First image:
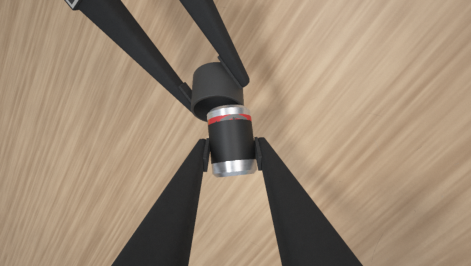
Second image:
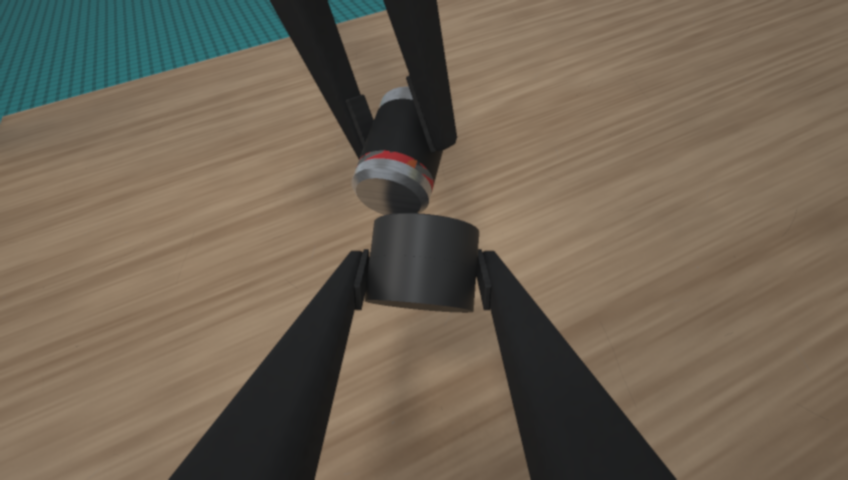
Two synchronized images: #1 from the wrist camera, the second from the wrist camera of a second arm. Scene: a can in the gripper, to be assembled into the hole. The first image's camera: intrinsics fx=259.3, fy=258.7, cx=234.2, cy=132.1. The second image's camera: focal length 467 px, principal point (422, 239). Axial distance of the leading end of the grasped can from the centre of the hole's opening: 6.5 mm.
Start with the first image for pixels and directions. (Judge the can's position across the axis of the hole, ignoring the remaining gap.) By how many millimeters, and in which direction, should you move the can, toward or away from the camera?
11.1 mm away from the camera
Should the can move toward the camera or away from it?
away
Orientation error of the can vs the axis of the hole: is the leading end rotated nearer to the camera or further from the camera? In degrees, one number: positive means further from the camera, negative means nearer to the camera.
-17
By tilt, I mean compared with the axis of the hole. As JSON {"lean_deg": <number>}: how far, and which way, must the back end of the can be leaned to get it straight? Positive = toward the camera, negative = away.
{"lean_deg": 17}
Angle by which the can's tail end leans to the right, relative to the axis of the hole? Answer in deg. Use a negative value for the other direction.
5
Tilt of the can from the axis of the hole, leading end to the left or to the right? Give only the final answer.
left
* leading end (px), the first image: (228, 109)
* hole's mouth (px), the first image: (217, 110)
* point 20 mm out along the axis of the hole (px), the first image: (217, 140)
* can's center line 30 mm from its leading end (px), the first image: (234, 164)
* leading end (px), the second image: (388, 199)
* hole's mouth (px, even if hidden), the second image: (426, 227)
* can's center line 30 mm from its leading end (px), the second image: (412, 124)
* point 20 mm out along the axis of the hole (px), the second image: (432, 164)
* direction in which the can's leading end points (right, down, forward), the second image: [-0.23, 0.86, -0.47]
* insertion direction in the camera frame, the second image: [-0.10, 0.97, -0.20]
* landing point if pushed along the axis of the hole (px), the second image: (385, 220)
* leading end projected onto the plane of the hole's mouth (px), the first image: (228, 100)
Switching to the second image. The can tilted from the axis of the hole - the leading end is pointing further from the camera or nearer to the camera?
nearer
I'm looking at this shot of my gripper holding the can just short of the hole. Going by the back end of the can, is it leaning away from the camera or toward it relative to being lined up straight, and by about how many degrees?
Away from the camera, 16°
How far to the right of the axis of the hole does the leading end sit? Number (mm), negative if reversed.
-12.3
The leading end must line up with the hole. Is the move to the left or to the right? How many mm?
right, 12.3 mm
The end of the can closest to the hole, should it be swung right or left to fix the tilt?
It should be swung right.
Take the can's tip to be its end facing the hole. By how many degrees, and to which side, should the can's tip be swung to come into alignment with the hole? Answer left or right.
9 degrees, right
